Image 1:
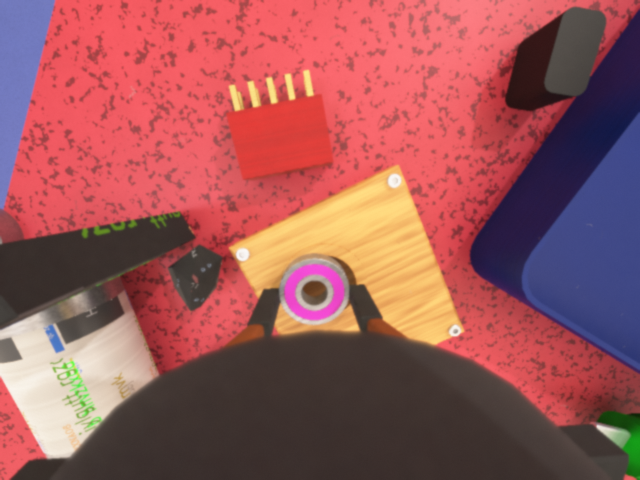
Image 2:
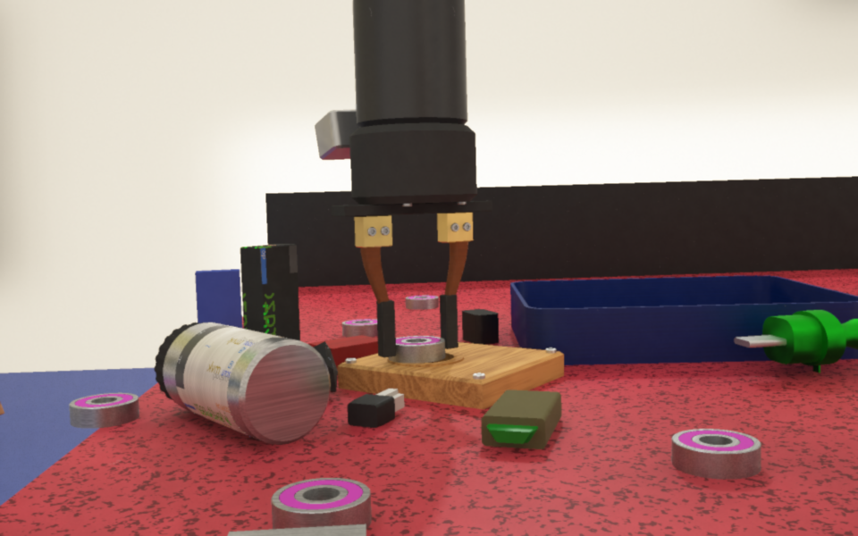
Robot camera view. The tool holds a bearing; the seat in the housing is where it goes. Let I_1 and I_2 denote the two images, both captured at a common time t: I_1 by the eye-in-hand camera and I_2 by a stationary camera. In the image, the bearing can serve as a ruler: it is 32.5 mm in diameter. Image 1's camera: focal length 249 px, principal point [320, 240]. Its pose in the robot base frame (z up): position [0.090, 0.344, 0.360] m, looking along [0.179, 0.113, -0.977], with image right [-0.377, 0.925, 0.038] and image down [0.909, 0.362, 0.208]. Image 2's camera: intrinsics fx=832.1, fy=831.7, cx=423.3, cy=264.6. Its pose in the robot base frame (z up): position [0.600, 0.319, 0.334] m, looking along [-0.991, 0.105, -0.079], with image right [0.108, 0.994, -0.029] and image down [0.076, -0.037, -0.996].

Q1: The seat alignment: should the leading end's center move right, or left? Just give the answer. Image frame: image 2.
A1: Right

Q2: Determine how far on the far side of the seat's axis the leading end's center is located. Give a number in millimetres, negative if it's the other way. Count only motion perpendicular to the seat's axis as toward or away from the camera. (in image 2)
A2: -1

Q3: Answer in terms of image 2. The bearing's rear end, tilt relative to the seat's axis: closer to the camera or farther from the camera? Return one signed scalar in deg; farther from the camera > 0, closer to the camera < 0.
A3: 0.0

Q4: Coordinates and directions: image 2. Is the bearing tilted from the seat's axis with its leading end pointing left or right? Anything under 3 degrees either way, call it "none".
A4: none
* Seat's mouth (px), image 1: [324, 287]
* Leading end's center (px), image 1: [314, 284]
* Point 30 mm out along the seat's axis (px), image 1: [328, 318]
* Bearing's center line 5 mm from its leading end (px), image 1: [314, 288]
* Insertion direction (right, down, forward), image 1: [-0.04, -0.21, 0.98]
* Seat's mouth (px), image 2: [425, 357]
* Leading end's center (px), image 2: [416, 357]
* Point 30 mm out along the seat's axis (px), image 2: [424, 305]
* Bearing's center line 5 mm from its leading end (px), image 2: [416, 348]
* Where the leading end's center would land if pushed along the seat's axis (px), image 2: [416, 357]
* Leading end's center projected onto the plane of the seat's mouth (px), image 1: [314, 284]

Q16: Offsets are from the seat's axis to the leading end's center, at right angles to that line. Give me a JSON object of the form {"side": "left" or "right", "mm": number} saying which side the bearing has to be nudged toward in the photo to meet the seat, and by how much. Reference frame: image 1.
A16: {"side": "right", "mm": 5}

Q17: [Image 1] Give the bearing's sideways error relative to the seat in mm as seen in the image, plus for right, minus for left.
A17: -5 mm
